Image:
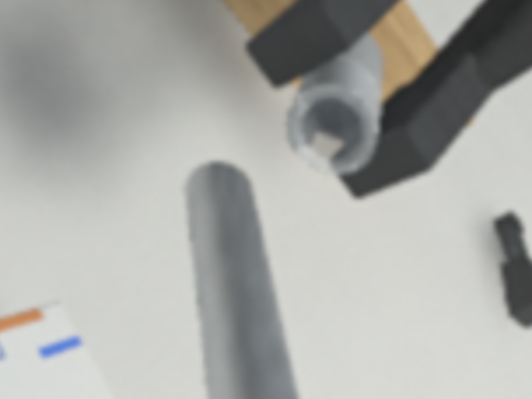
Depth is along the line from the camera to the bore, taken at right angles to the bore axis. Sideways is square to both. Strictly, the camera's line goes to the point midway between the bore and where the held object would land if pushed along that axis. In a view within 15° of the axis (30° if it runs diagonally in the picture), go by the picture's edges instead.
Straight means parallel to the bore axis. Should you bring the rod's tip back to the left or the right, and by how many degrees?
The right, 14.6°
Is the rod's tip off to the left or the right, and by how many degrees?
The left, 14.6°
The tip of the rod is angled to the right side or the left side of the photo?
It is angled to the left side.
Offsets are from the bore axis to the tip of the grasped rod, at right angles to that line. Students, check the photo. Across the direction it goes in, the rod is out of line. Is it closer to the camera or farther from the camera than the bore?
Farther
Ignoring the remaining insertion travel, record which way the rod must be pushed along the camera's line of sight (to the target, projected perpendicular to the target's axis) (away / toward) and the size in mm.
Toward, 6.6 mm
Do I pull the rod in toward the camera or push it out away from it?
Pull it in toward the camera, 6.6 mm.
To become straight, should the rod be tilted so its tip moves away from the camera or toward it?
It should be tilted so its tip moves away from the camera.
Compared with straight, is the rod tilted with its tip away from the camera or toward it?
It's tilted with its tip toward the camera.
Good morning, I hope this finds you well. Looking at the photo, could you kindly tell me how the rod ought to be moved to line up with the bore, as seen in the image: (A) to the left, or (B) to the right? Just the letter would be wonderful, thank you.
B
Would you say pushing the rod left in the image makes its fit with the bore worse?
Yes
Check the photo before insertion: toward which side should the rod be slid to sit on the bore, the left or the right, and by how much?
The right, 11.3 mm
